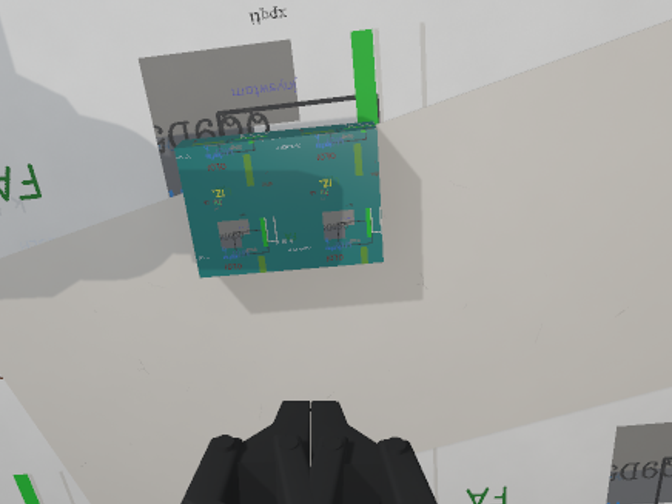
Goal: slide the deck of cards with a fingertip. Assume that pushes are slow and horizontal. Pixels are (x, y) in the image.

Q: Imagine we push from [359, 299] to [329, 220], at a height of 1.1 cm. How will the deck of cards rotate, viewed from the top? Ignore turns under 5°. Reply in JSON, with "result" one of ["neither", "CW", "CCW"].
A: {"result": "CCW"}
